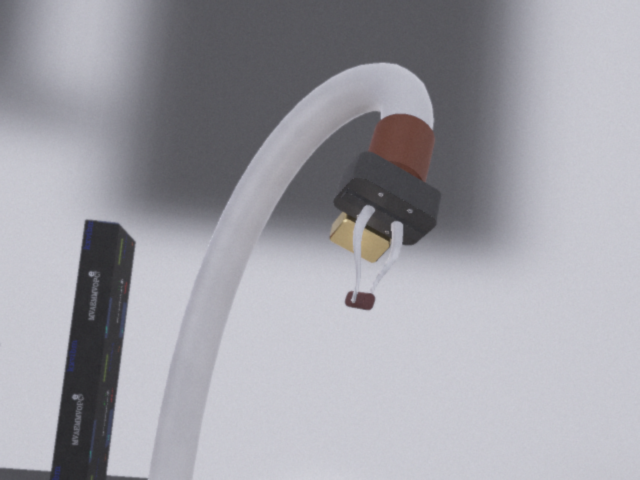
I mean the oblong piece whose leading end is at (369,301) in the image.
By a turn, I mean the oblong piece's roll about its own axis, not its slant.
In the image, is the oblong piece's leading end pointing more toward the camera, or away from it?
Toward
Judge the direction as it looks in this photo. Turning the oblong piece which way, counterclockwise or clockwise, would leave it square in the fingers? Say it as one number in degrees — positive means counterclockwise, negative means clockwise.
-7
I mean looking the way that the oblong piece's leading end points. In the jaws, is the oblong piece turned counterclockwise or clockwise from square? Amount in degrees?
7° clockwise
